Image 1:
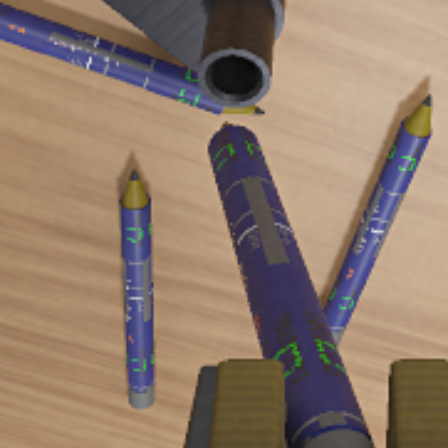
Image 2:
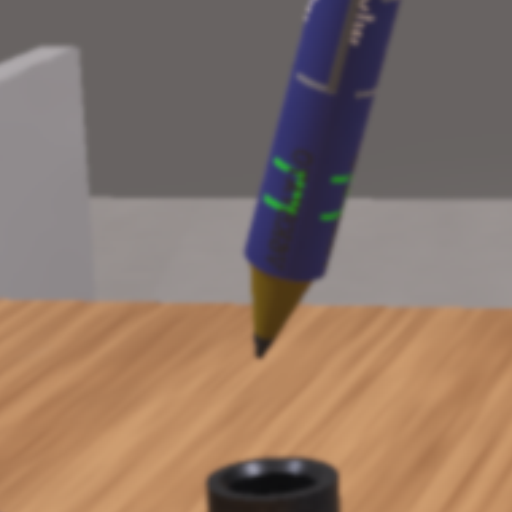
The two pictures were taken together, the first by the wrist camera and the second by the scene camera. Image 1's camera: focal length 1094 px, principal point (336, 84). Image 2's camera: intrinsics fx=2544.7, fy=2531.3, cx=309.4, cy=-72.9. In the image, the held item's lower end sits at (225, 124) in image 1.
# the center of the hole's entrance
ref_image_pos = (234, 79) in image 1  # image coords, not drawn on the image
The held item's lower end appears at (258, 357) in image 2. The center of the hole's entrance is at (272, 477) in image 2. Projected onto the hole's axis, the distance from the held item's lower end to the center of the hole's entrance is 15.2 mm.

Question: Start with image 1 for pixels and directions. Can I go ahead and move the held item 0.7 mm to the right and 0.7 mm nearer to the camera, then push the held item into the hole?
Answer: No. Swing the held item's tail end 10 deg to the left and 18 deg further from the camera, pivoting on its leading end. Then make that move, and slide it straight in.
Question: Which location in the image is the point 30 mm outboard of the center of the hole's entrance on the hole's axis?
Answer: (223, 167)
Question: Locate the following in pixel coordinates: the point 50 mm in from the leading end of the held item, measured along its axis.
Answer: (261, 235)
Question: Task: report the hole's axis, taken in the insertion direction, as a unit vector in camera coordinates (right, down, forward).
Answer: [0.00, -0.60, 0.80]
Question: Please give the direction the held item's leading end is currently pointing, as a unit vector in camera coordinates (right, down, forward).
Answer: [-0.22, -0.35, 0.91]
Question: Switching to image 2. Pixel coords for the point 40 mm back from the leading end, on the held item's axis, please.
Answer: (339, 61)
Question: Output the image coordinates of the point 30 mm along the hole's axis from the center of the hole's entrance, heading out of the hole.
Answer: (257, 240)
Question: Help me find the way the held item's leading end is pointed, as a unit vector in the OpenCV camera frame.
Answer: [-0.24, 0.93, 0.27]
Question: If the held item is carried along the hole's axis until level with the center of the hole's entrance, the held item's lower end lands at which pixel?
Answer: (266, 476)
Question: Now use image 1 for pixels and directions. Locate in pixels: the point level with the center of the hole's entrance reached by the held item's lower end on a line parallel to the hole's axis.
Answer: (231, 81)
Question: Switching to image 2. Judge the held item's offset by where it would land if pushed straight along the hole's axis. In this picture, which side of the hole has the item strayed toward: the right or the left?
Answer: It has strayed toward the left.
